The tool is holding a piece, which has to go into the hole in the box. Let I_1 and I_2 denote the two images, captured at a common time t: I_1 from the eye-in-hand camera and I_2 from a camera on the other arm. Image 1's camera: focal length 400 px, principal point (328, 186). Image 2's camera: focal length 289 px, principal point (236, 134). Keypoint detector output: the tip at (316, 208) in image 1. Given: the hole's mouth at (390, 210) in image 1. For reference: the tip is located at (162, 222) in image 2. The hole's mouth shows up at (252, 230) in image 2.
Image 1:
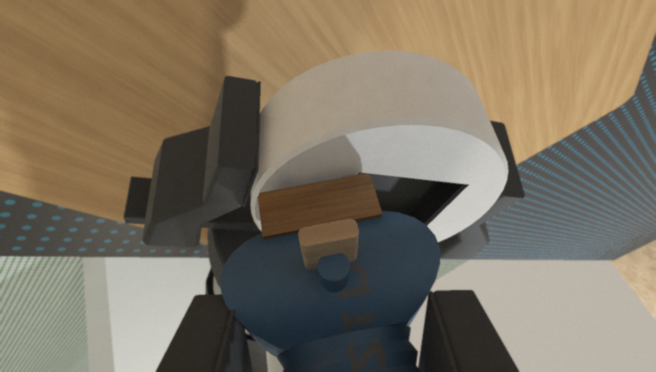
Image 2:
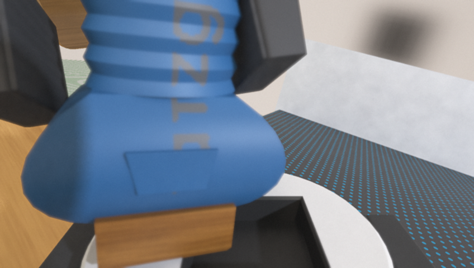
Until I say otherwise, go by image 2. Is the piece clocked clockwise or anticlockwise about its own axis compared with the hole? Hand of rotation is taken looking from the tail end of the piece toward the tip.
anticlockwise

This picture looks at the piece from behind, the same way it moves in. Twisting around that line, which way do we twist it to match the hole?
Clockwise.

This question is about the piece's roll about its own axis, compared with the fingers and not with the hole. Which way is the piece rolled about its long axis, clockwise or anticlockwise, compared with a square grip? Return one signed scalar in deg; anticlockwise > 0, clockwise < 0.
1

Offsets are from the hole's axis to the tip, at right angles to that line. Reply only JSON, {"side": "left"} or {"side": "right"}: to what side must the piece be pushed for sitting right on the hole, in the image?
{"side": "right"}

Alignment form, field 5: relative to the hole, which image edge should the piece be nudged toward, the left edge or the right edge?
Right edge

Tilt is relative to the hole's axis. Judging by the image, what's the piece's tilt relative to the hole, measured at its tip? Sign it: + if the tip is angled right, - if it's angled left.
-6°

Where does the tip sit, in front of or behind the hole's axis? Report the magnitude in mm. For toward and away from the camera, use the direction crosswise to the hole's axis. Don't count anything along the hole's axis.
behind, 2.9 mm

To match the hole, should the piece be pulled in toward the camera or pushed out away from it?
Pulled in

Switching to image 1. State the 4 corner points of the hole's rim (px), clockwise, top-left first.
(361, 174), (465, 185), (413, 237), (325, 232)

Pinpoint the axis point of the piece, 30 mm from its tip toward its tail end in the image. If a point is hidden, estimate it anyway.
(346, 349)

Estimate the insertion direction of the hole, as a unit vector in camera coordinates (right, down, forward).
[-0.10, -0.83, 0.56]

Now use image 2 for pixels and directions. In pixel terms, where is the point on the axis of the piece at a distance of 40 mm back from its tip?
(166, 18)

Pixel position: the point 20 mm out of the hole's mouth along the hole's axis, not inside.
(254, 141)

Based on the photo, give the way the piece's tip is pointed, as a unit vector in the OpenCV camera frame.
[-0.10, 0.94, 0.34]

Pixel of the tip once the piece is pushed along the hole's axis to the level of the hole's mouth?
(163, 228)

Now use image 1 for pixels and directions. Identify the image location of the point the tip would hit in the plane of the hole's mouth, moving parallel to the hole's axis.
(316, 202)

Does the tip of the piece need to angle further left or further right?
Further right

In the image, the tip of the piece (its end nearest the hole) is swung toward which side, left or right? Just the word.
left

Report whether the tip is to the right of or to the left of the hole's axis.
left

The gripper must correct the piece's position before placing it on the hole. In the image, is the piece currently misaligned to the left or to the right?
To the left
